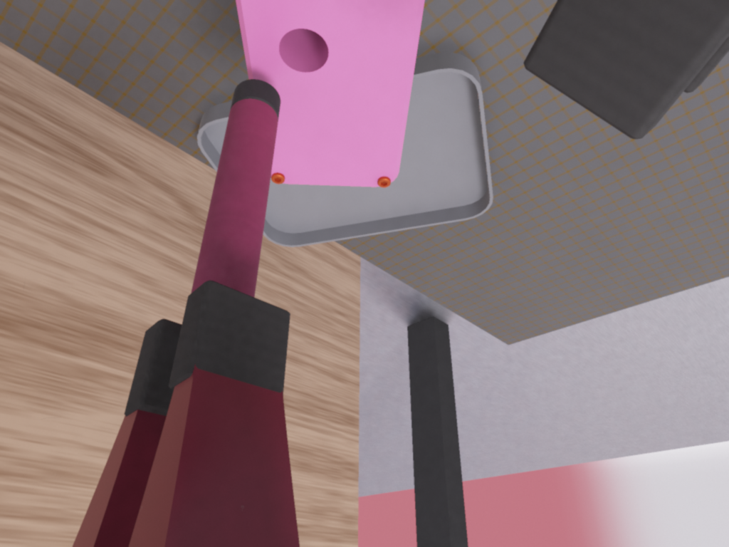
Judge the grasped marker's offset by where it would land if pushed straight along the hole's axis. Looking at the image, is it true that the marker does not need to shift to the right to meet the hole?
No

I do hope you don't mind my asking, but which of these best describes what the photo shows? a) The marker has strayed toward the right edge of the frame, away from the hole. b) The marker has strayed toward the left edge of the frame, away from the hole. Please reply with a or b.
b

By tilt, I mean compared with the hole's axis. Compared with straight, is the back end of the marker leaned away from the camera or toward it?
Toward the camera

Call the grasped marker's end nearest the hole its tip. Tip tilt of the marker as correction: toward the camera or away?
As correction, the tip should be tilted 2° toward the camera.

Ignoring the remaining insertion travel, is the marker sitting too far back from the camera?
Yes.

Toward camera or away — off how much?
12.7 mm away from the camera.
